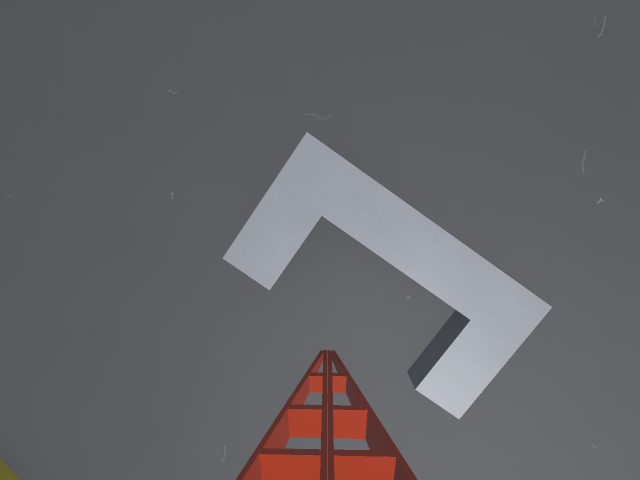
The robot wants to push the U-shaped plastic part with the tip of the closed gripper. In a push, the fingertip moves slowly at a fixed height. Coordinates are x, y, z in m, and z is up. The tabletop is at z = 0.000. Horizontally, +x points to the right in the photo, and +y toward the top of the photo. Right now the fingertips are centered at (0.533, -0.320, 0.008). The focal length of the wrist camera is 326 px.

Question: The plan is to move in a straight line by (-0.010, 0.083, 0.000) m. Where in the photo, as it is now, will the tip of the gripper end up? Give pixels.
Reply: (305, 178)

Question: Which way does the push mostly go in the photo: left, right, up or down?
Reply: up

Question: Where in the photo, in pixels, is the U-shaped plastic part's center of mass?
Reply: (393, 265)

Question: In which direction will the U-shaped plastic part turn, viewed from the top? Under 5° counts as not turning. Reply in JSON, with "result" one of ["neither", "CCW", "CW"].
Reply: {"result": "CW"}
